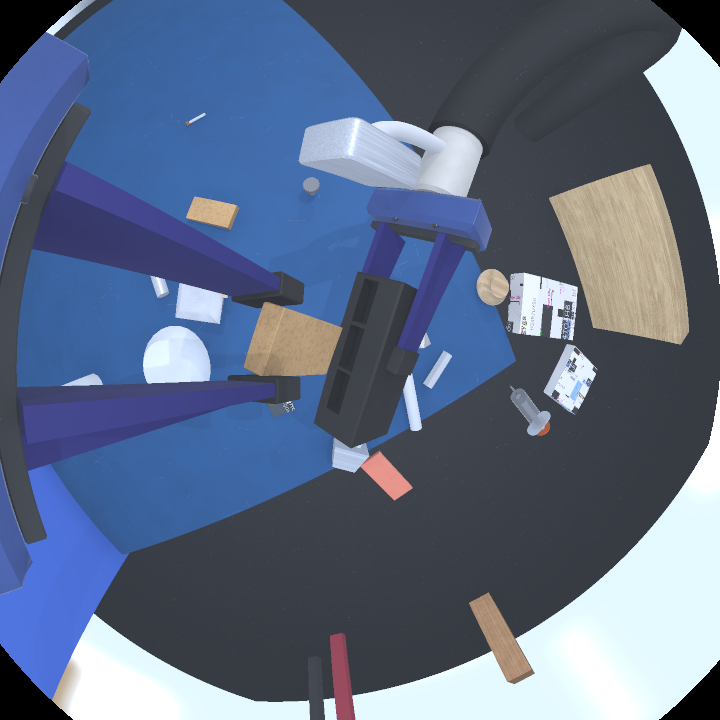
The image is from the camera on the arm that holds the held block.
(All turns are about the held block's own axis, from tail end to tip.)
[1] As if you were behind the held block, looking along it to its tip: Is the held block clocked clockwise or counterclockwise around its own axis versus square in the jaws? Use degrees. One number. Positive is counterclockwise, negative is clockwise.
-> -20
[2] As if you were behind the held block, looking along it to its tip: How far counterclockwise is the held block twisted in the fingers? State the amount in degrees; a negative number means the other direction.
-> -20
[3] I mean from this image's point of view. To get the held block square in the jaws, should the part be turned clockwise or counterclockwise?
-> counterclockwise
